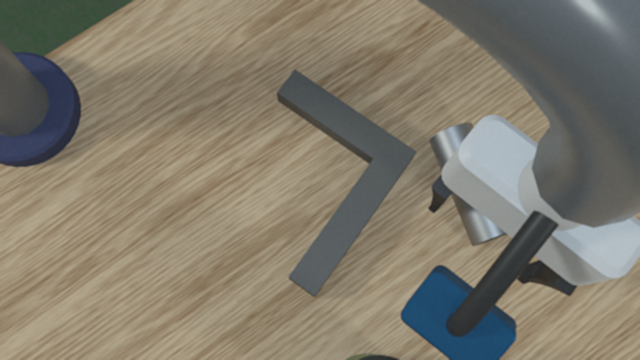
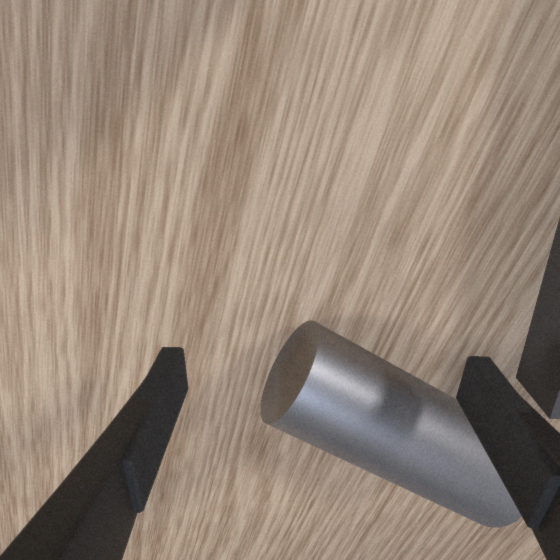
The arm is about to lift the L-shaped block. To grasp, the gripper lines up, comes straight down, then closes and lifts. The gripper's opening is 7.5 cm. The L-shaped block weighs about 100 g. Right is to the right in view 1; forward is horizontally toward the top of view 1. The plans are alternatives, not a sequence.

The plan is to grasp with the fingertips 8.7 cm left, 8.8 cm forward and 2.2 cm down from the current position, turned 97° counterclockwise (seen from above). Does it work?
Yes.

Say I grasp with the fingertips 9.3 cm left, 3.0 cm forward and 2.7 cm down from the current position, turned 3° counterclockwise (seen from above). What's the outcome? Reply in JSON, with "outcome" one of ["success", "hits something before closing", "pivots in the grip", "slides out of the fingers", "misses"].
{"outcome": "success"}

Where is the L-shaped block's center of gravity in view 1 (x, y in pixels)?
[344, 174]

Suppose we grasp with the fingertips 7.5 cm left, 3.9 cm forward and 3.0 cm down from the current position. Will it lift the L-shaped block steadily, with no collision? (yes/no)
yes

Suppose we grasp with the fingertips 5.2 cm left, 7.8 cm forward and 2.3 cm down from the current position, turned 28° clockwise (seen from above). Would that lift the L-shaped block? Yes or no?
No

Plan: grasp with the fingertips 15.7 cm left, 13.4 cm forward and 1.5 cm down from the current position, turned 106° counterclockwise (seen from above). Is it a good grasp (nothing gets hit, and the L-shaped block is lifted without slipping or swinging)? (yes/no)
no

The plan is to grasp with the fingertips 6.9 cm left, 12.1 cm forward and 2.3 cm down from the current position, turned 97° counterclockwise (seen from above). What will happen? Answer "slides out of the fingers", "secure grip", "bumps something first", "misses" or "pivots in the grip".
bumps something first

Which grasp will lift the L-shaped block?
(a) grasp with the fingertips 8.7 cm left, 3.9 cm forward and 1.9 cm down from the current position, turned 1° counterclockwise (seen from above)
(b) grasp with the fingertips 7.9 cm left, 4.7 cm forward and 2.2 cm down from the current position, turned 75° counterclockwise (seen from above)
(a)

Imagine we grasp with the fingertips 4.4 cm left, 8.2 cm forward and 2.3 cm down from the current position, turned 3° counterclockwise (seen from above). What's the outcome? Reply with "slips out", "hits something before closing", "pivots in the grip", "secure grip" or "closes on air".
hits something before closing
